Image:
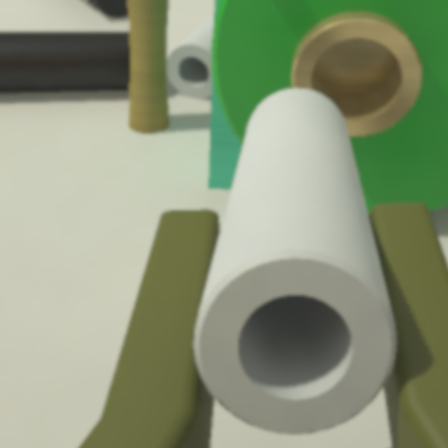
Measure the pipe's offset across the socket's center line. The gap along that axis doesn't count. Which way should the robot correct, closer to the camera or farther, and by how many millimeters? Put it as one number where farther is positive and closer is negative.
+1.9 mm

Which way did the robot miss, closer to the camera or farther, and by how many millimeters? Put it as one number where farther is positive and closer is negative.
-1.9 mm

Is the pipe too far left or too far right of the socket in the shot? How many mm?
Left, 14.1 mm

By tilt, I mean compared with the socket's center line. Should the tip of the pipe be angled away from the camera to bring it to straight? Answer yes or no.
no

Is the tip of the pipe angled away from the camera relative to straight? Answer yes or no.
yes
